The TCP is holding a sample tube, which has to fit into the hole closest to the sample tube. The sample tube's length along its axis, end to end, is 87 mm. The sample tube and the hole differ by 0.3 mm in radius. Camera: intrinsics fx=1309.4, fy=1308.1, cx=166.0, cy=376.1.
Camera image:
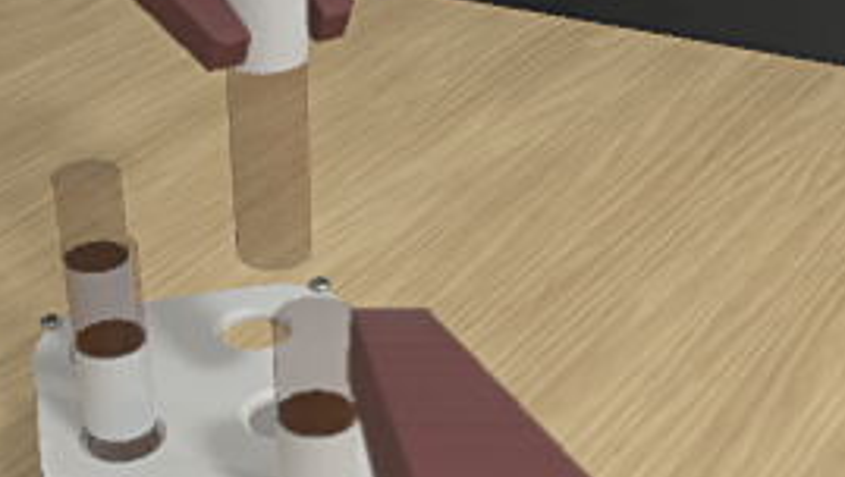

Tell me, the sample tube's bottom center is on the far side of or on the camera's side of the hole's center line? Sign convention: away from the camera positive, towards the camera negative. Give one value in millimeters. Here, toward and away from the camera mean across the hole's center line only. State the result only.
2
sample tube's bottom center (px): (274, 254)
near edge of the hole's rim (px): (284, 434)
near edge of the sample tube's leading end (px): (275, 271)
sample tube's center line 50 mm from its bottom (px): (264, 25)
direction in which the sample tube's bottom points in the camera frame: [0.08, 0.82, 0.56]
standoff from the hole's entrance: 41 mm
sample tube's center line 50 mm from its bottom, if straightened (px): (264, 25)
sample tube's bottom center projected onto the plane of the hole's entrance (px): (280, 408)
